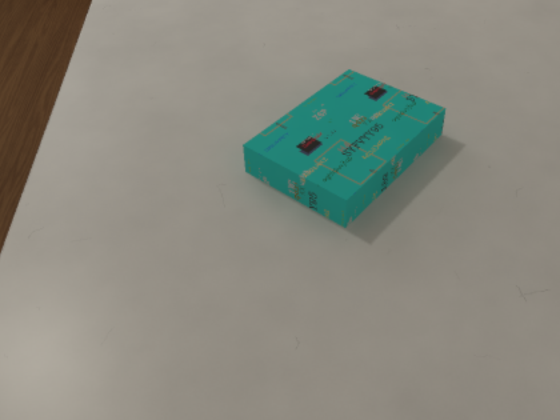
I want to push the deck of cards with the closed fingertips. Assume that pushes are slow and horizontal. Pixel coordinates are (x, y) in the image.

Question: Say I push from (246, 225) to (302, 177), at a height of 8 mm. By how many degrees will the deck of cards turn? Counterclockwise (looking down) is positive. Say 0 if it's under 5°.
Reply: 0
